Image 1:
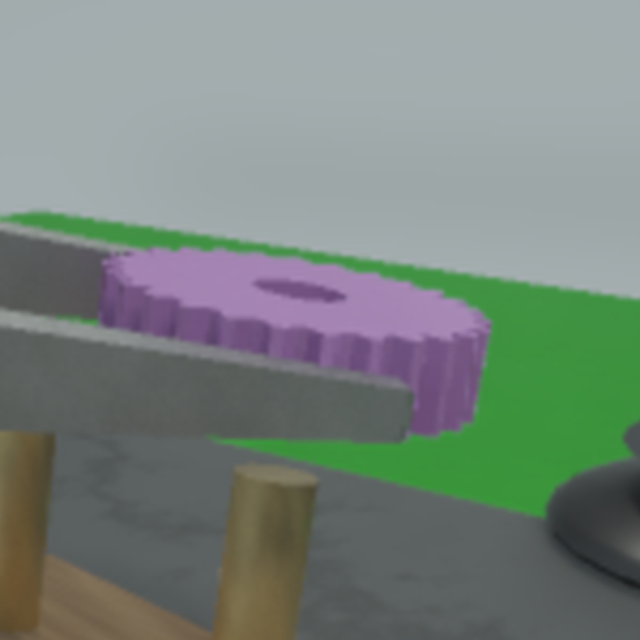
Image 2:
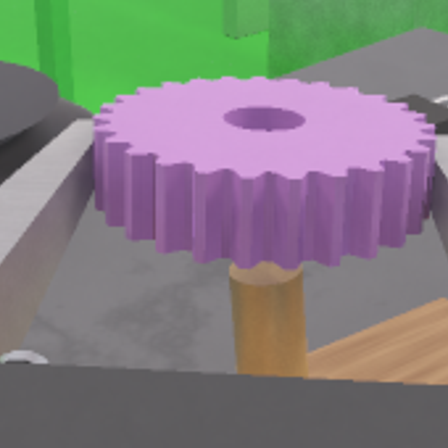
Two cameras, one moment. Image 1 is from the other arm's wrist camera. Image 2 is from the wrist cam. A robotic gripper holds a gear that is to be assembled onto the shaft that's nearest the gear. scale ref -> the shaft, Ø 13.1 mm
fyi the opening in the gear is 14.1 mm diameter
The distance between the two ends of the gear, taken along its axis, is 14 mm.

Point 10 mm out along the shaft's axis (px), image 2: x=261, y=216
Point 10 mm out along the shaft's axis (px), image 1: x=285, y=409
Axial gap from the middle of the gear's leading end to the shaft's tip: 14.1 mm
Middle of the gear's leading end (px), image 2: x=261, y=194
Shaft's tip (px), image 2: x=265, y=268
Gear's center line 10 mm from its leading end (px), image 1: x=296, y=316
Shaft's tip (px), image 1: x=276, y=474

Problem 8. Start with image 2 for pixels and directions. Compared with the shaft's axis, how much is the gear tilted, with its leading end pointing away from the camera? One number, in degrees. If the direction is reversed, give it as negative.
1

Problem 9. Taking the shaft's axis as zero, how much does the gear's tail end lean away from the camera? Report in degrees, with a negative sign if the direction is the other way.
-1
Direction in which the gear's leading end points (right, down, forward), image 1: [-0.16, 0.91, 0.39]

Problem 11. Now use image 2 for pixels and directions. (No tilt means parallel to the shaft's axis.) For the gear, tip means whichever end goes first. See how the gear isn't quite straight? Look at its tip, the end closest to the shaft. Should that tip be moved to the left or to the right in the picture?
Right

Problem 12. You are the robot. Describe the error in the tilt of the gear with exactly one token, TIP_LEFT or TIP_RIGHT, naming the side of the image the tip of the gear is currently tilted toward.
TIP_LEFT
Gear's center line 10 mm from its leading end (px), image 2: x=263, y=139
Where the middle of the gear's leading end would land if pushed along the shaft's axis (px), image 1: x=274, y=474
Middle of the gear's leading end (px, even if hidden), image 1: x=286, y=382
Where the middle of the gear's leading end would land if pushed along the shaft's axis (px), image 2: x=266, y=269

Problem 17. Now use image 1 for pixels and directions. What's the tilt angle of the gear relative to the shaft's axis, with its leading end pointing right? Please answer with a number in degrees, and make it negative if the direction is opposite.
0

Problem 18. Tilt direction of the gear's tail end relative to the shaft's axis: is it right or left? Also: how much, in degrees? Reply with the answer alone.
0 deg
